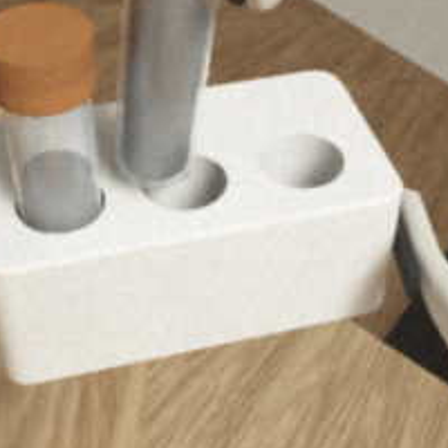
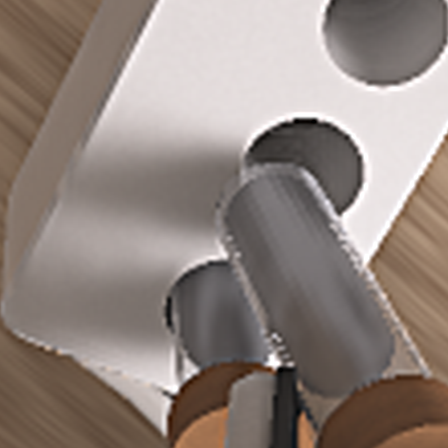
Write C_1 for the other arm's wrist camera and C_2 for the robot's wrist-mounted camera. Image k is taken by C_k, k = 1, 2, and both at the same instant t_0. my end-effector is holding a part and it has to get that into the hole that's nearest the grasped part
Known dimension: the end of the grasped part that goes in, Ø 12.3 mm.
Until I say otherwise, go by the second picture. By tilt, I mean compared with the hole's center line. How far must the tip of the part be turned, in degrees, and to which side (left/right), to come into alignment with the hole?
10 degrees, right
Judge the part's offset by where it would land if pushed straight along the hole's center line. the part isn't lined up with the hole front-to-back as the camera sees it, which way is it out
back, away from the camera
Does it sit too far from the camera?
Yes.
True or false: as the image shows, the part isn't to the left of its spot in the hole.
False
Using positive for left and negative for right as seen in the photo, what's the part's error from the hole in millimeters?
+4.5 mm
